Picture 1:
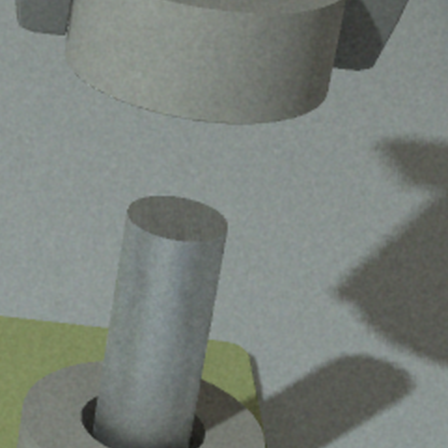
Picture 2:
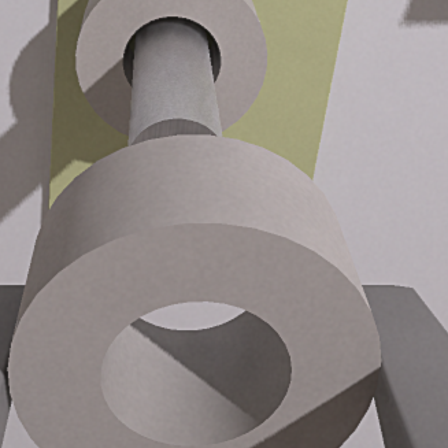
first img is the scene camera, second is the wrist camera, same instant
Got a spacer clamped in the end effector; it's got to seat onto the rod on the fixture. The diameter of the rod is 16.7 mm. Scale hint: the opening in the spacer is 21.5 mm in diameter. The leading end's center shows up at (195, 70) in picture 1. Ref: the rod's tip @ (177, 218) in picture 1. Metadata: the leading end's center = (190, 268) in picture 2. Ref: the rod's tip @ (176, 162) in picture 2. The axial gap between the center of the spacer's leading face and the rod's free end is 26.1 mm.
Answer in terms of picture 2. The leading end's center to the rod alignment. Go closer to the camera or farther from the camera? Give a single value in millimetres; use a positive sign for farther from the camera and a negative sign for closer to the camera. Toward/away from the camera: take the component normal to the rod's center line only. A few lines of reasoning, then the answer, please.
Picture 2: leading end at (190, 268), rod at (176, 162)
Picture 1: leading end at (195, 70), rod at (177, 218)
Let g be the gap along the axis, d the offset away from picture 2's camera, and s the offset to the right in picture 2
s ≈ 1.1 mm
In picture 2 it looks 14.1 mm out along the axis: 0.54 g + 0.84 d - 0.01 s = 14.1
In picture 1 it looks 23.5 mm out along the axis: 0.9 g + 0.41 d - 0.12 s = 23.5
Solving: g = 26.3 mm, d = -0.1 mm
=> 0.1
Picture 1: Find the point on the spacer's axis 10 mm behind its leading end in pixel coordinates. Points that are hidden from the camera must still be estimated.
(205, 11)
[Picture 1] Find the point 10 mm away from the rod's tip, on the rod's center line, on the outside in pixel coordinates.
(186, 162)
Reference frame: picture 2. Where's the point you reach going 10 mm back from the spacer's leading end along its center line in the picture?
(193, 324)
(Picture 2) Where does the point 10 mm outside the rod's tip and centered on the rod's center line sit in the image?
(178, 197)
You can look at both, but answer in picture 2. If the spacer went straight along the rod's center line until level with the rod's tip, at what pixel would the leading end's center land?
(183, 161)
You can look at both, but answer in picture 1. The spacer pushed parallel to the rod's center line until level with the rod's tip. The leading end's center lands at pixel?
(170, 217)
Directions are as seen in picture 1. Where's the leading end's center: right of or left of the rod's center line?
left
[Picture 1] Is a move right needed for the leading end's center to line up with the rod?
yes
